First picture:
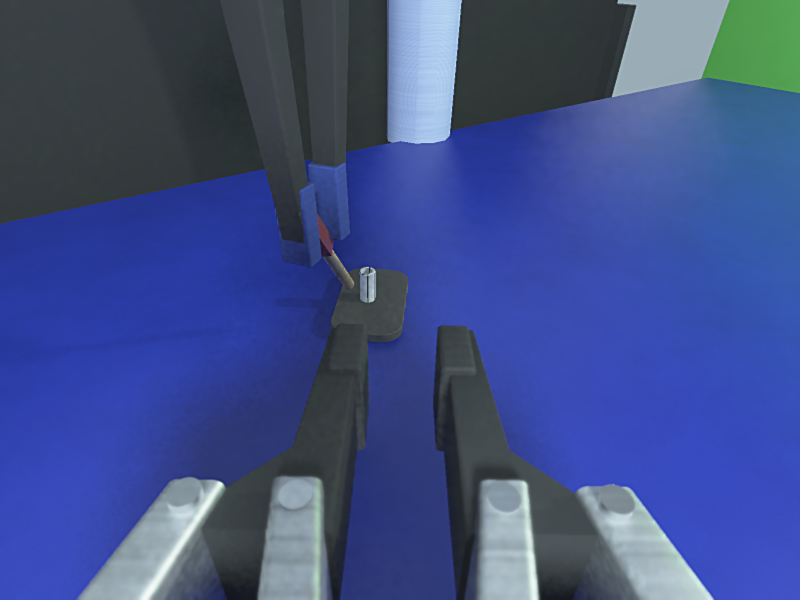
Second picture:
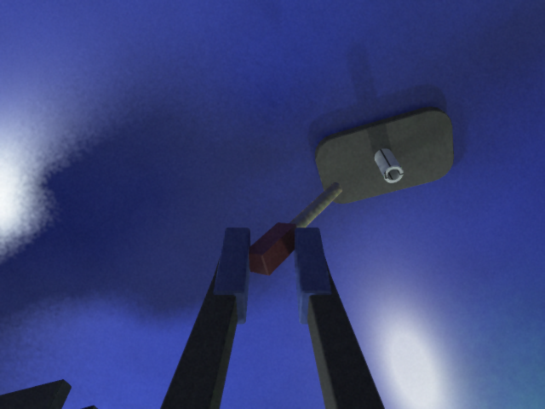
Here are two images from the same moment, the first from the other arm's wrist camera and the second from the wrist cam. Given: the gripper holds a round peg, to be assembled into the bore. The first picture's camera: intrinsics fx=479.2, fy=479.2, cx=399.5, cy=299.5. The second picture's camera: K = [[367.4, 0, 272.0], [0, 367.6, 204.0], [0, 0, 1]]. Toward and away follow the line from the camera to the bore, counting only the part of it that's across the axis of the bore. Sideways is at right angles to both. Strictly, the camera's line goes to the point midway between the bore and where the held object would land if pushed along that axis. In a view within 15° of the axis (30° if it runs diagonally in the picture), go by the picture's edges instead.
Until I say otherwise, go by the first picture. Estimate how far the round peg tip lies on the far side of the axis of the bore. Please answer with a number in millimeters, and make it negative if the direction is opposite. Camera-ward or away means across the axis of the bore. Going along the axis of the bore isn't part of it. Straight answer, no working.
-25.7
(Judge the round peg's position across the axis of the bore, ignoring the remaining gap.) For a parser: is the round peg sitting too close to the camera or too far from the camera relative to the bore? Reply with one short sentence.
It is too close to the camera.
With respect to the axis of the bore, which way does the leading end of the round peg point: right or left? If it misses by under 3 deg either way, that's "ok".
right
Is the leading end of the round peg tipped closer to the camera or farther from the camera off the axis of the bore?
farther
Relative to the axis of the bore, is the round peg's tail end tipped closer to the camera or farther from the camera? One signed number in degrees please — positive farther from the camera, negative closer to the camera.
-31.7
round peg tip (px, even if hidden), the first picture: (349, 284)
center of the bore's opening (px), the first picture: (367, 270)
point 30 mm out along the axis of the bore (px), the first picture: (367, 224)
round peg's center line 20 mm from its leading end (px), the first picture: (338, 268)
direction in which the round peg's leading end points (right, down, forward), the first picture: [0.19, 0.38, 0.91]
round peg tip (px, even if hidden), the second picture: (337, 187)
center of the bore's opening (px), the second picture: (393, 174)
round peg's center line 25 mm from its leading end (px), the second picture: (310, 212)
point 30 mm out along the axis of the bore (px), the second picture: (414, 210)
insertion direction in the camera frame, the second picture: [0.00, -0.55, 0.84]
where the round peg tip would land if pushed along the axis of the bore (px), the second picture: (335, 179)
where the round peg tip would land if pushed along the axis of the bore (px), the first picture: (349, 296)
